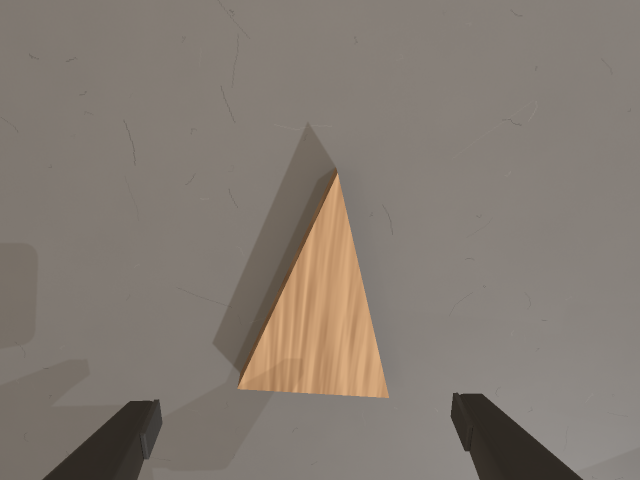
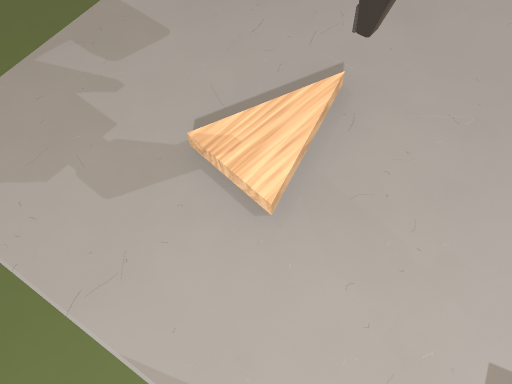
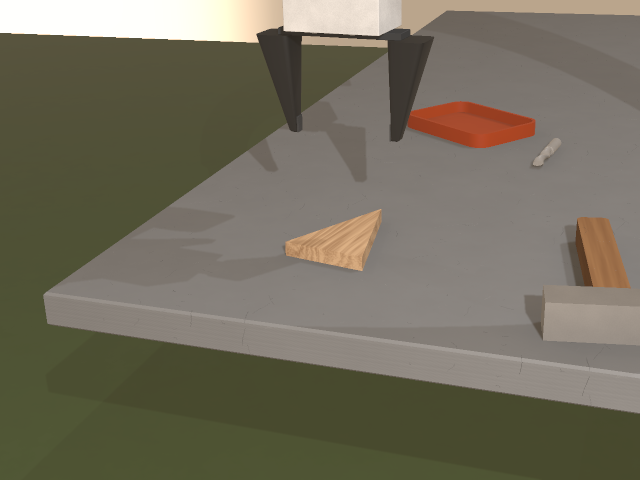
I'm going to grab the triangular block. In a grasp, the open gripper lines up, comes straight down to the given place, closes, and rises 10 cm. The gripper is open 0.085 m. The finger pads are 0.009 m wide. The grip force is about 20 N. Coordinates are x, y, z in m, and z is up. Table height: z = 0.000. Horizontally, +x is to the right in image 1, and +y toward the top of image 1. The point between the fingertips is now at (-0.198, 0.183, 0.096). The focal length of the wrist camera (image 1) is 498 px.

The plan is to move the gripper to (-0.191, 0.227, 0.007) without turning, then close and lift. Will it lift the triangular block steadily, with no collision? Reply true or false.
true

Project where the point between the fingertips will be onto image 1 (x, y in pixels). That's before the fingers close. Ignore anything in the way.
(320, 187)
